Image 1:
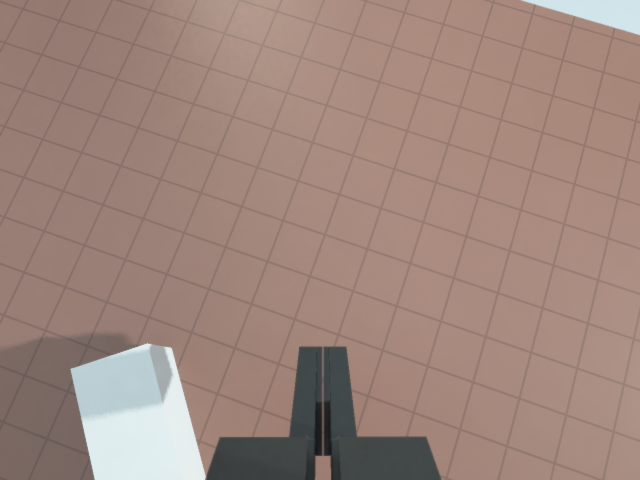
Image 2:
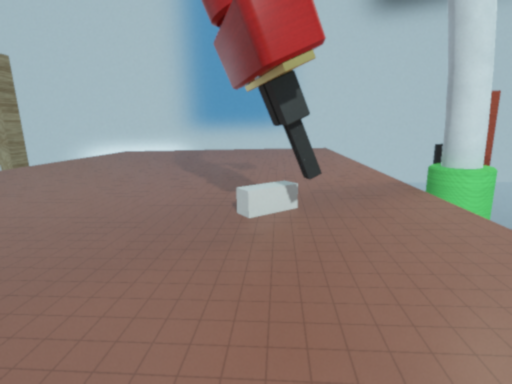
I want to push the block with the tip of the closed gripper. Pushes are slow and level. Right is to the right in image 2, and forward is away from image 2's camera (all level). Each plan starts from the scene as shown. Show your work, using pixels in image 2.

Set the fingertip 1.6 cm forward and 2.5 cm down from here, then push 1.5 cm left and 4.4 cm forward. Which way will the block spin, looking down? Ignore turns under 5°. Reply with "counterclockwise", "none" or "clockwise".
Center of mass: (267, 198)
Path: (309, 199) to (288, 190)
Looking along the push, its line passes 2.7 cm right of the center of mass.
Pushing on the right turns it counterclockwise.
Answer: counterclockwise

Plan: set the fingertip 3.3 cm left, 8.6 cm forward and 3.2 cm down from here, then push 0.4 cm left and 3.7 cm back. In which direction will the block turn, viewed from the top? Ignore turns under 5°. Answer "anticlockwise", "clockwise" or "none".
Center of mass: (267, 198)
Path: (271, 191) to (268, 199)
Looking along the push, its line passes 0.1 cm left of the center of mass.
The fingertip meets that side 40° from head-on, so it slides along it, and the force ends up left of the center of mass.
That turns it clockwise.
Answer: clockwise
